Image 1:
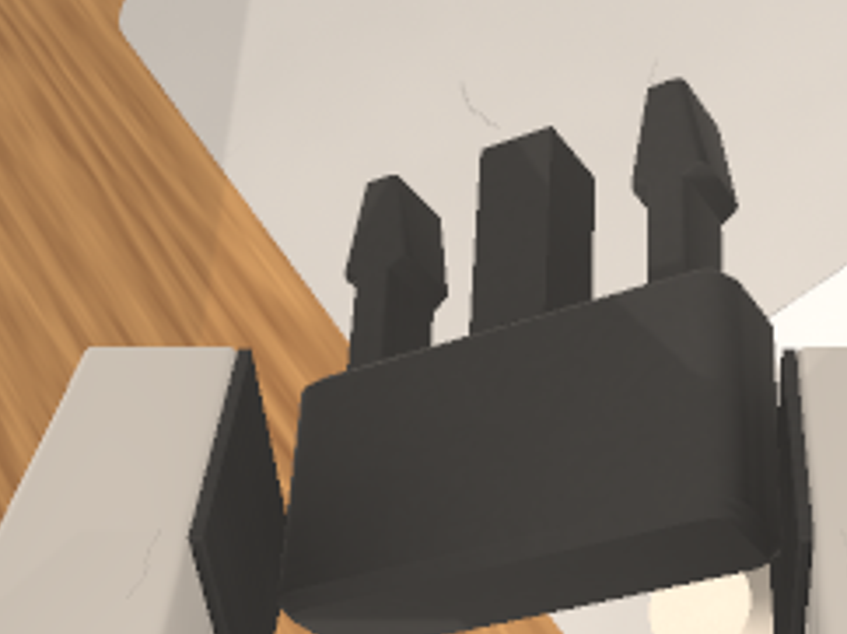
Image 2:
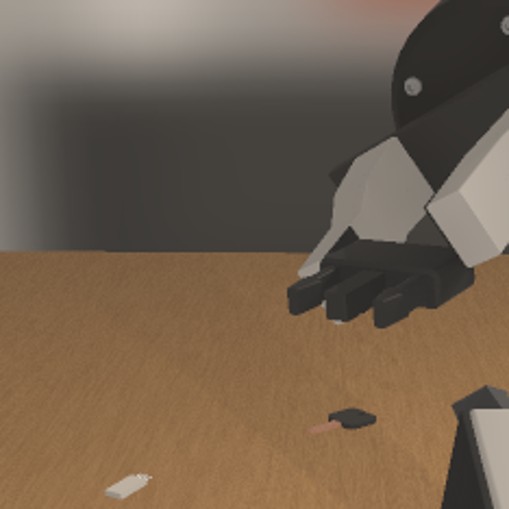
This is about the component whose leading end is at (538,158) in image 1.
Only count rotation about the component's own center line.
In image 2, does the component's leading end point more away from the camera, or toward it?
toward
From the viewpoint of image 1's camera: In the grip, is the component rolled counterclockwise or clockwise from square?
counterclockwise
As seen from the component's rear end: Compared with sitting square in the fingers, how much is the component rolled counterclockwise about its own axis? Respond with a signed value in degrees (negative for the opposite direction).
26.5
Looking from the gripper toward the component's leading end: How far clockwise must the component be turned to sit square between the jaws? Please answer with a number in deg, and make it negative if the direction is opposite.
26.5
